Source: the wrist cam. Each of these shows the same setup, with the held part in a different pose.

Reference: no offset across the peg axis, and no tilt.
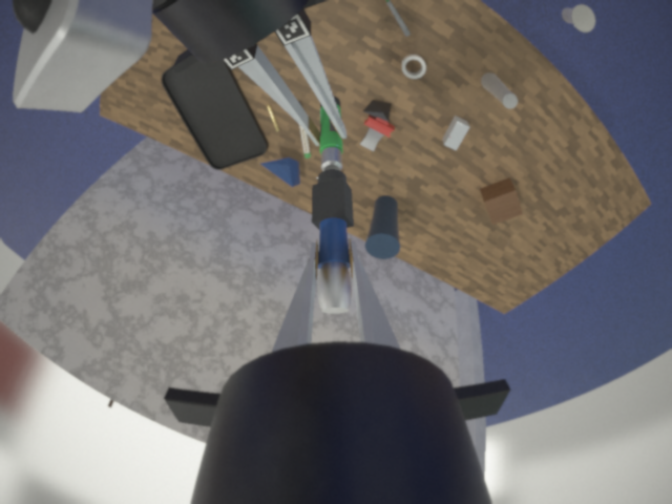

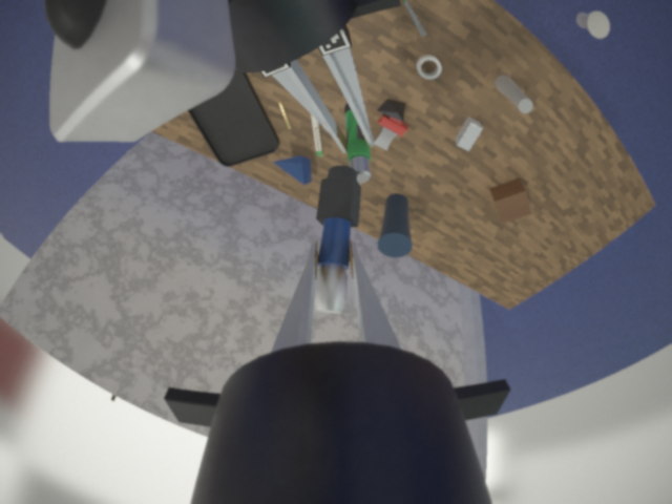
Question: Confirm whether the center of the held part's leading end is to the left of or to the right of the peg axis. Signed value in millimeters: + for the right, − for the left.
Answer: -13.0
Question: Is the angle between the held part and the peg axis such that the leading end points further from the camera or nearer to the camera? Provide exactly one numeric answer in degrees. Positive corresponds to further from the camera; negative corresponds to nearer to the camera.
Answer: -4
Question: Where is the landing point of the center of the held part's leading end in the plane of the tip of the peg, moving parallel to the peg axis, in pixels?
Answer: [342, 171]
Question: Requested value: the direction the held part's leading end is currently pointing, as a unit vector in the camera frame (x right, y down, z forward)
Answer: [0.10, -0.95, 0.29]

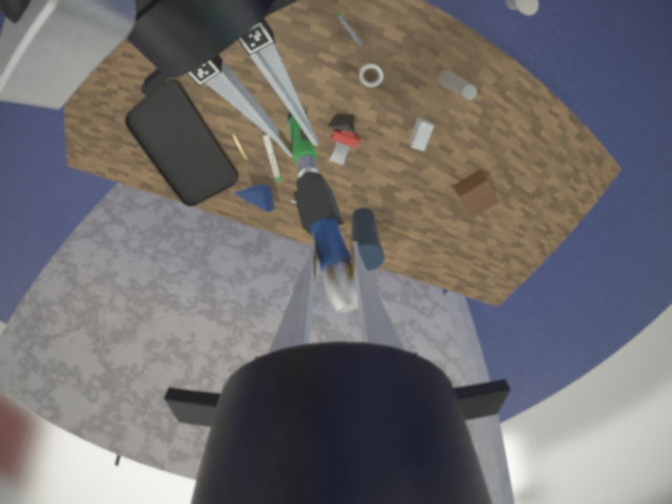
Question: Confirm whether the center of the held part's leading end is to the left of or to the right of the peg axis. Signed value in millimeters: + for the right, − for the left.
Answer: -0.1
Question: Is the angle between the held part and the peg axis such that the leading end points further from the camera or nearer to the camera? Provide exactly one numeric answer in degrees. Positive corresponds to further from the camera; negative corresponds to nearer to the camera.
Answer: -4
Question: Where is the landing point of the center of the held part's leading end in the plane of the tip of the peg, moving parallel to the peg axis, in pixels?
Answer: [308, 176]
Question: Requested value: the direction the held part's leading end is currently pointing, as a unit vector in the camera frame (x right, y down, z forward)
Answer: [-0.28, -0.87, 0.40]

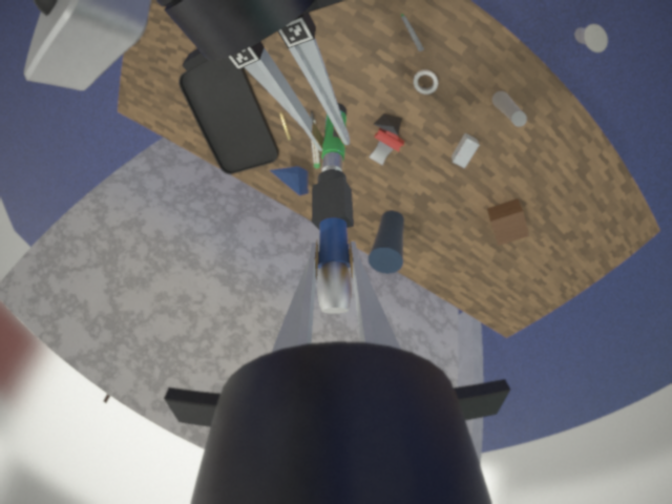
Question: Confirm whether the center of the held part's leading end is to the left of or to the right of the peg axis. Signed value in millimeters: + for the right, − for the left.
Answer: 0.4
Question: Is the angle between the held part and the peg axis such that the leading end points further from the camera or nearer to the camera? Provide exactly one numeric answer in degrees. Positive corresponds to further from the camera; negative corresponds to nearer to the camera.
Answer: -3
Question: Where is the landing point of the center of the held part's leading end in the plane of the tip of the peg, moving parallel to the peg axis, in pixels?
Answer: [332, 171]
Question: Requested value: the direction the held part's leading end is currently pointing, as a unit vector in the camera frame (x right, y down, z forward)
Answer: [-0.02, -0.92, 0.40]
